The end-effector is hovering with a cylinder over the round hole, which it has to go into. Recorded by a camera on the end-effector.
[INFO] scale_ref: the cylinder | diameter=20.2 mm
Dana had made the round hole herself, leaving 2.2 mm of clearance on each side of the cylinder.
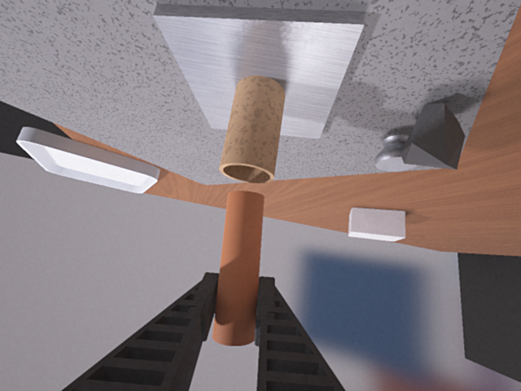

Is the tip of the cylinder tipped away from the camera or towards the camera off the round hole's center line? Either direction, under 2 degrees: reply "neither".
neither

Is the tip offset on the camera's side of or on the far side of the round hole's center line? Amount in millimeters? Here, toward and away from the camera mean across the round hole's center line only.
far side, 10.0 mm

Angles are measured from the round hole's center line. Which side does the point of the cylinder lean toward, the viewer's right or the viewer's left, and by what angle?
The viewer's left, 4°

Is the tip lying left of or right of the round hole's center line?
right
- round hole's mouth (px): (246, 174)
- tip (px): (246, 195)
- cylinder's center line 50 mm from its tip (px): (237, 293)
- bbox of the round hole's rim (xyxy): [223, 164, 270, 182]
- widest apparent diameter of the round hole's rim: 48 px
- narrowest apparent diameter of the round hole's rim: 15 px
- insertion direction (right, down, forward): [0.15, -0.96, 0.24]
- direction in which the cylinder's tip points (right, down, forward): [0.07, -0.97, 0.24]
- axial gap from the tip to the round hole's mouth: 8.8 mm
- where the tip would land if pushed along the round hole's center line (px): (248, 180)
